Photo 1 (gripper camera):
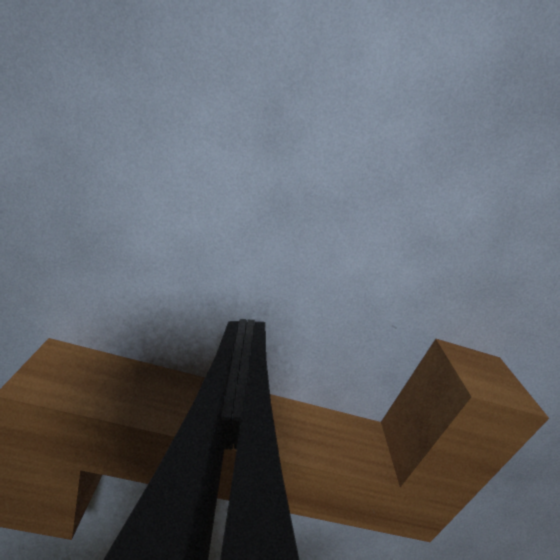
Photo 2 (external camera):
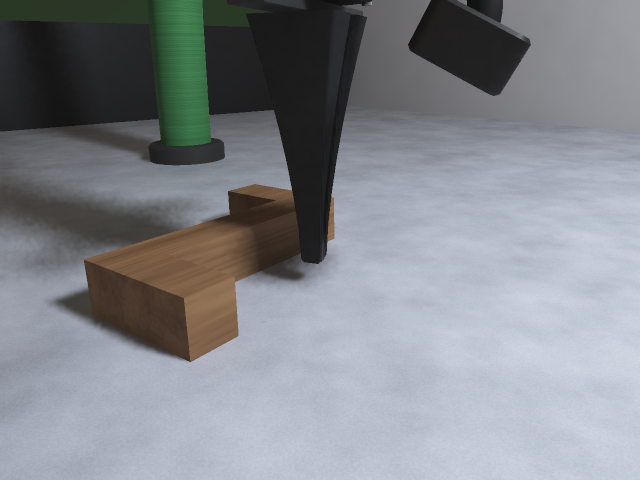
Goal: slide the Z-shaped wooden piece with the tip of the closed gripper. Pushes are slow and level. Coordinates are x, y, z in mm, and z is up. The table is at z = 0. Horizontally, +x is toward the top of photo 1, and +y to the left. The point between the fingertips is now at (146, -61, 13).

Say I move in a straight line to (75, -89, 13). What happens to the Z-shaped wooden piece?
It slides, and turns clockwise by about 15° (seen from above).

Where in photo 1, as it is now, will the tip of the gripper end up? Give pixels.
(324, 476)

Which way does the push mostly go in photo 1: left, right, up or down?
down

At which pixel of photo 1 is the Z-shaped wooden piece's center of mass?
(245, 443)
